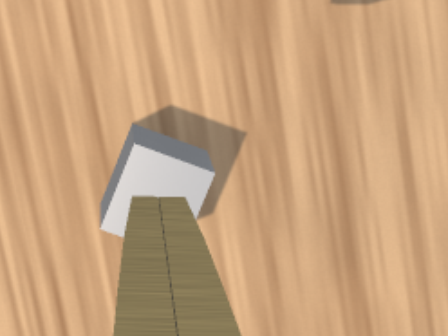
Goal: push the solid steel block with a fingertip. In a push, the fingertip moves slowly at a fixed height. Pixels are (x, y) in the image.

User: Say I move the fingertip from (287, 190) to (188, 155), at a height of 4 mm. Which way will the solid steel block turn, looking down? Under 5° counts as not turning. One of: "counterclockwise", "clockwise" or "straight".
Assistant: counterclockwise
